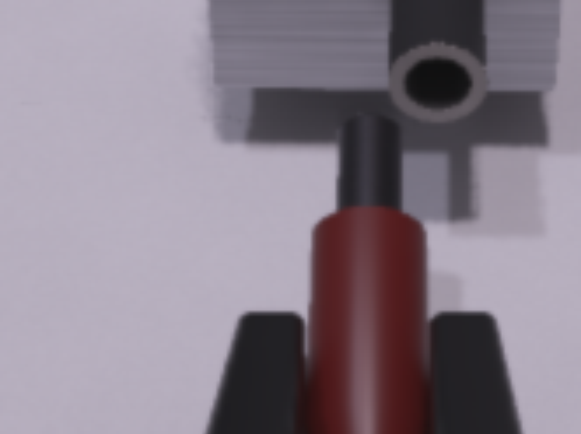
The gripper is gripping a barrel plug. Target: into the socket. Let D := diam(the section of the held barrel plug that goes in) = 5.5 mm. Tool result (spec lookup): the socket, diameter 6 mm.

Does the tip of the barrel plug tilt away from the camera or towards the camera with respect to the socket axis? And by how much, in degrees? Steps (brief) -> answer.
Tip at [370, 126]
20 mm back along its center line: [368, 336]
If it were straight, that would be at [363, 295]
The difference has a component of 47.2 px away from the camera
At about 9.09 px/mm, that's 47.2 / 9.09 = 5.2 mm
Its rear end leans asin(5.2 / 20) = 15° that way, so its tip points towards the camera
Final answer: 15° towards
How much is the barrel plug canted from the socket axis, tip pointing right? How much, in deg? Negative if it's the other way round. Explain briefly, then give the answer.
Tip at [370, 126]
20 mm back along its center line: [368, 336]
If it were straight, that would be at [363, 295]
The difference has a component of 4.5 px right
At about 13.0 px/mm, that's 4.5 / 13.0 = 0.3 mm
Its rear end leans asin(0.3 / 20) = 1° that way, so its tip points left
Final answer: -1
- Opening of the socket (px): [437, 83]
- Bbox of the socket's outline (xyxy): [403, 56, 471, 110]
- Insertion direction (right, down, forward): [0.01, -0.63, 0.77]
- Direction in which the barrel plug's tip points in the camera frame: [0.00, -0.81, 0.58]
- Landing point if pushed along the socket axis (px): [372, 88]
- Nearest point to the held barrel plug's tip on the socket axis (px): [437, 121]
